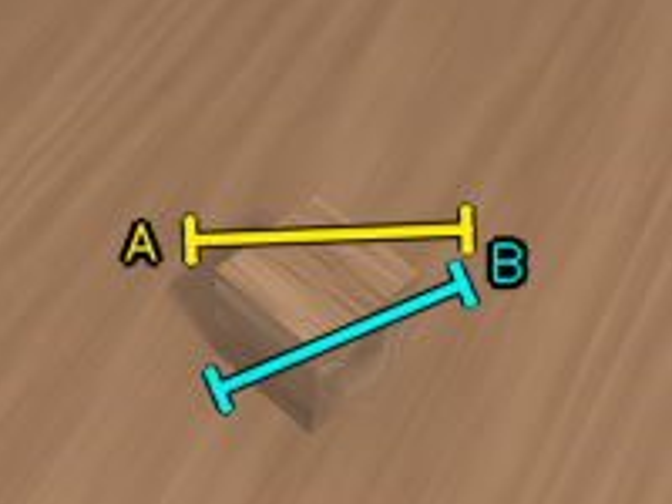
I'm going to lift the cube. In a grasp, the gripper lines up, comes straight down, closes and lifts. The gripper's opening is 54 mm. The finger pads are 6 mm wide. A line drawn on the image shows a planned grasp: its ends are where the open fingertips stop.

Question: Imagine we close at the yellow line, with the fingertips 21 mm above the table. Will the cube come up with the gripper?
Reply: No.
